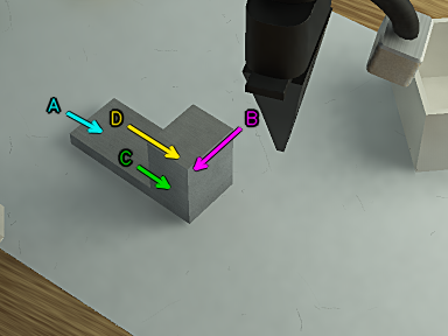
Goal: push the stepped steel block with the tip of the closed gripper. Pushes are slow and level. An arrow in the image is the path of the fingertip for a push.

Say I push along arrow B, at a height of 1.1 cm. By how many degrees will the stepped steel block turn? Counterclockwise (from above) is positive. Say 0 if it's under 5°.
-22
